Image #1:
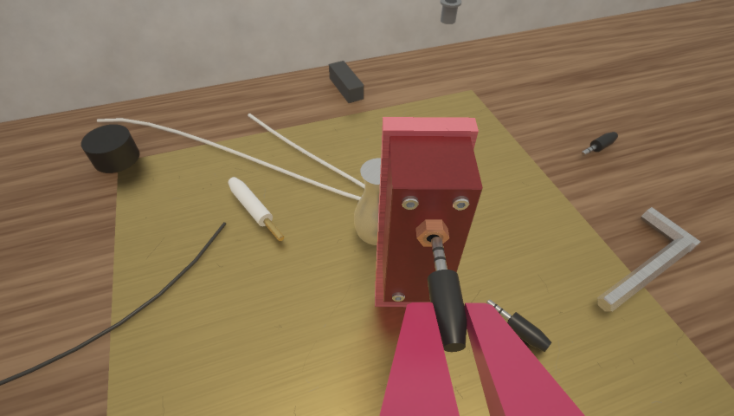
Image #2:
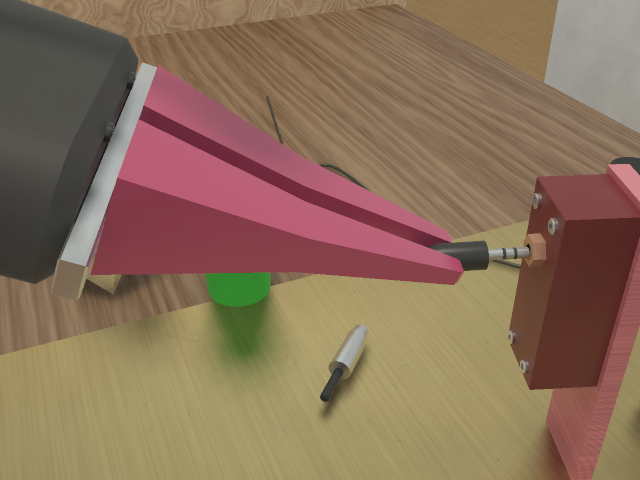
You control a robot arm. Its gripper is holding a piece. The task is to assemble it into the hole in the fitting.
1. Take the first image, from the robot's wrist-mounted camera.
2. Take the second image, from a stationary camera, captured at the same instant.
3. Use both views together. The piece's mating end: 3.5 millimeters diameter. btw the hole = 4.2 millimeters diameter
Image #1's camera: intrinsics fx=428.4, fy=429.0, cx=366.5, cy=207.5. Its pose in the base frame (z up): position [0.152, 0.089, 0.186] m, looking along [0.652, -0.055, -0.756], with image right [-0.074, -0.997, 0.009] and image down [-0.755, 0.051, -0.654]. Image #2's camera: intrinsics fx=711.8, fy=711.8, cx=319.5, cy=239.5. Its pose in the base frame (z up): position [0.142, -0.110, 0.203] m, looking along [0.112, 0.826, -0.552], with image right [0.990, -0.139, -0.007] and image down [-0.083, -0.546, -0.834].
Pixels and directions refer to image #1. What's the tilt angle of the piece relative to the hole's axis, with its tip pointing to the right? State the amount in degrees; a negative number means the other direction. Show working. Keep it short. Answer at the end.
Tip at (436, 238)
30 mm back along its center line: (451, 329)
If it were straight, that would be at (448, 329)
The difference has a component of 3.1 px to the right
At about 3.81 px/mm, that's 3.1 / 3.81 = 0.8 mm
Its tail end leans asin(0.8 / 30) = 2° that way, so its tip points to the left
Answer: -2

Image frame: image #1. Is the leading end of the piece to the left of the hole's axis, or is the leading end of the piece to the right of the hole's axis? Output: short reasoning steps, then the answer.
Tip at (436, 238), hole at (433, 238)
Gap along the axis ≈ 0.2 mm
Pushed straight in, it lands at (436, 238)
Its miss has a component of 3.2 px to the right
Scale that way ≈ 3.24 px/mm
Offset = 3.2 / 3.24 = 1.0 mm
Answer: Right

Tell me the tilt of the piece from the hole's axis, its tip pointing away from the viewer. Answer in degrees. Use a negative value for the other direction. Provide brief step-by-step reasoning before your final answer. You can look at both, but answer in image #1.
If it were straight, the piece would be seen about 54° from end-on
It's seen about 54° from end-on
Its tail end leans 54 - 54 = 0°
Answer: 0
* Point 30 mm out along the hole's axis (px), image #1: (444, 329)
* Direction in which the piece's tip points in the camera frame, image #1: [-0.03, -0.76, 0.65]
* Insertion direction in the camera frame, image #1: [0.00, -0.76, 0.65]
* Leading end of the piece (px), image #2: (528, 252)
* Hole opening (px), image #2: (528, 250)
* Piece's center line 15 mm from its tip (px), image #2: (481, 255)
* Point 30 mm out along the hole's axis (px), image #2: (432, 254)
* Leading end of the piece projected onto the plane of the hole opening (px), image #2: (529, 252)

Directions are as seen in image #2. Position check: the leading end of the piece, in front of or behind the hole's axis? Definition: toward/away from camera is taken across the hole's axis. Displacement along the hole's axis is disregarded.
In front

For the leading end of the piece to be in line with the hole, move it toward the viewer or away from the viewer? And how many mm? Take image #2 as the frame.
0.8 mm away
